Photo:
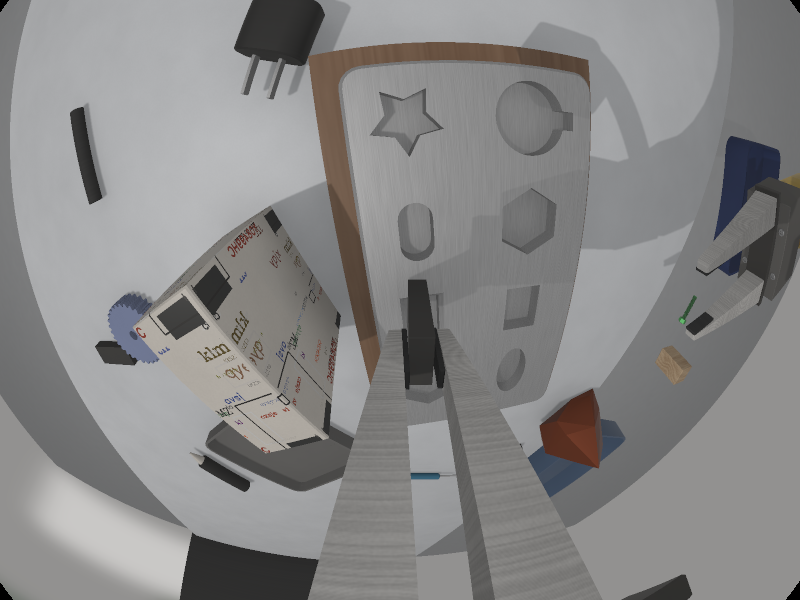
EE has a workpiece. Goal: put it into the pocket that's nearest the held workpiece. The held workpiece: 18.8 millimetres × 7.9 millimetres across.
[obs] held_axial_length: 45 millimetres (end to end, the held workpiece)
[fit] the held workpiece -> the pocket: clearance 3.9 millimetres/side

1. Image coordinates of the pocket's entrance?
(423, 323)
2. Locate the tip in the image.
(416, 299)
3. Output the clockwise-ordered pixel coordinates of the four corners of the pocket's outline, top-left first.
(404, 301), (439, 297), (440, 342), (409, 346)
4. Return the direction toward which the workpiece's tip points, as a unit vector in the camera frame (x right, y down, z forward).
[0.02, -0.44, 0.90]
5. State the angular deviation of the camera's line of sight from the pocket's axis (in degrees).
37.2
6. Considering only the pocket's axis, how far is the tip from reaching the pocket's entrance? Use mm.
2 mm
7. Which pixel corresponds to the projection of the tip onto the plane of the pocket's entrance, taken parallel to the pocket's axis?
(415, 296)
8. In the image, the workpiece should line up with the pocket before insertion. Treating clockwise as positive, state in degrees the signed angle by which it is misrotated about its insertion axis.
+5.9°
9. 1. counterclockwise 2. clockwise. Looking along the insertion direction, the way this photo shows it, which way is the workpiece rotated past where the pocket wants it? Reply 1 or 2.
2
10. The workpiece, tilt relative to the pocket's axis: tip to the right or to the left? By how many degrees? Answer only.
4.6° right
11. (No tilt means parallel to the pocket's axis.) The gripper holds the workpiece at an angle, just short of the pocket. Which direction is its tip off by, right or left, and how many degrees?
Right, 4.6 degrees
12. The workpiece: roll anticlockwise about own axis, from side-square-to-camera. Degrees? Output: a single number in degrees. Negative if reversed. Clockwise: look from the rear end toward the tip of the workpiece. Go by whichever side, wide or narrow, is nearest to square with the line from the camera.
-5.1
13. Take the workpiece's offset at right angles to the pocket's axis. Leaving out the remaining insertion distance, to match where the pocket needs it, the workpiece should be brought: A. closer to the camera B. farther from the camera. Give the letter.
B
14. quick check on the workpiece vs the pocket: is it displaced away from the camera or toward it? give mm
toward the camera, 16 mm
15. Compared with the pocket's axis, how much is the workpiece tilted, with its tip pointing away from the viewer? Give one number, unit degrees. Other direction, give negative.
6.6
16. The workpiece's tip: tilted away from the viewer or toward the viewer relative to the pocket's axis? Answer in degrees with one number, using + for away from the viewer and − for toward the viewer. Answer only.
6.6
